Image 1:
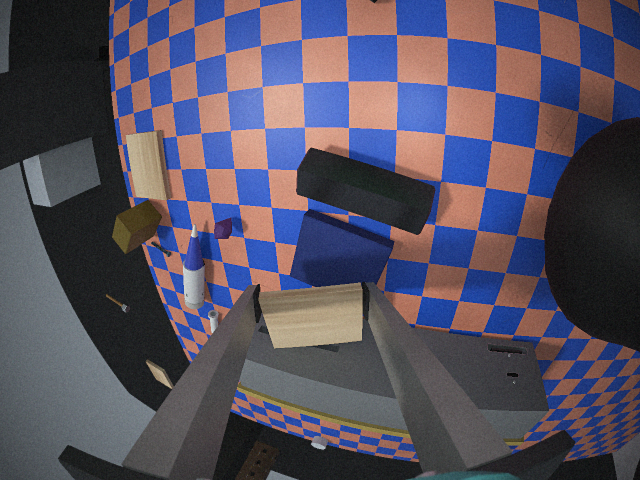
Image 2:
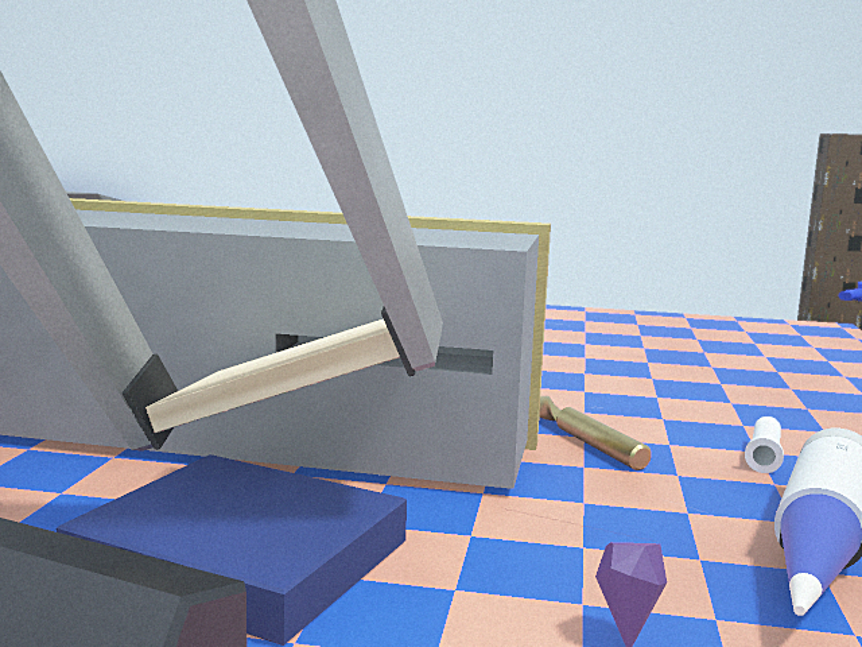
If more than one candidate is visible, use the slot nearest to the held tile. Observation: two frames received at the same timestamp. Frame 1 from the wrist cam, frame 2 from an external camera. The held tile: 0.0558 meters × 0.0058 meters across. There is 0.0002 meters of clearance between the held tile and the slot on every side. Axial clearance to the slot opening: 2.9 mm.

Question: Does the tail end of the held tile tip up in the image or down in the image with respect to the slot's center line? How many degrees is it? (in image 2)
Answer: 5° up
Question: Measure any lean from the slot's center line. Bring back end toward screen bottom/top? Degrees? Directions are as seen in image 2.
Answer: Toward screen bottom, 5°
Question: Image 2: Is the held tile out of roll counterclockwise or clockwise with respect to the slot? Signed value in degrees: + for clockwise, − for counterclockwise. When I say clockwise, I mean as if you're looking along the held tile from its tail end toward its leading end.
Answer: -21
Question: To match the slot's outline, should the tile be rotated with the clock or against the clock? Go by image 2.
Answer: with
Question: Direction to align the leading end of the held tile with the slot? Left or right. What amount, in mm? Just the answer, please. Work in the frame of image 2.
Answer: 14.2 mm right
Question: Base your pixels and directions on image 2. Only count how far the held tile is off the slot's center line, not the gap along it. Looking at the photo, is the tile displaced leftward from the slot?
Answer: Yes
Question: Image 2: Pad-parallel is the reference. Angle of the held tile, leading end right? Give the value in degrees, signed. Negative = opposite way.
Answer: -5
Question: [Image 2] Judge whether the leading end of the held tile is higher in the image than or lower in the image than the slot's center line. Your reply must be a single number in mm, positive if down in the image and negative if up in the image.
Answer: -1.1
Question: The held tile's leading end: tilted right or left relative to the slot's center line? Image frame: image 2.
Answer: left
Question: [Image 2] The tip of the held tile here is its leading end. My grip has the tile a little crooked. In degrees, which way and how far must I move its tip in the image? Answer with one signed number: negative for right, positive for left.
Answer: -4°
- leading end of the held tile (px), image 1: [317, 341]
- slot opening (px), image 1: [297, 338]
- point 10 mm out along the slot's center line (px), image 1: [296, 328]
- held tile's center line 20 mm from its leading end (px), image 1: [314, 321]
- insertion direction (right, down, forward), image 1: [0.00, 0.89, 0.46]
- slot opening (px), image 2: [381, 353]
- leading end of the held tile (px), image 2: [324, 349]
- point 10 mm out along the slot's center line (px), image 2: [371, 363]
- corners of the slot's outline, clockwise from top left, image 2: [275, 333], [493, 350], [492, 374], [275, 356]
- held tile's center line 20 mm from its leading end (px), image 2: [303, 362]
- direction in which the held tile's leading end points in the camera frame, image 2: [0.12, -0.12, 0.99]
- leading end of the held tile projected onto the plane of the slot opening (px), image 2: [327, 347]
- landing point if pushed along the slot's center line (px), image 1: [317, 344]
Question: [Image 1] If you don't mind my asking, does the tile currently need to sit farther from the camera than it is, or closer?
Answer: farther
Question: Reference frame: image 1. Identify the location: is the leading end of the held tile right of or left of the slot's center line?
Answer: right
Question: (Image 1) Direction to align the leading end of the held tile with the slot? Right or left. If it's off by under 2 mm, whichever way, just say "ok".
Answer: left
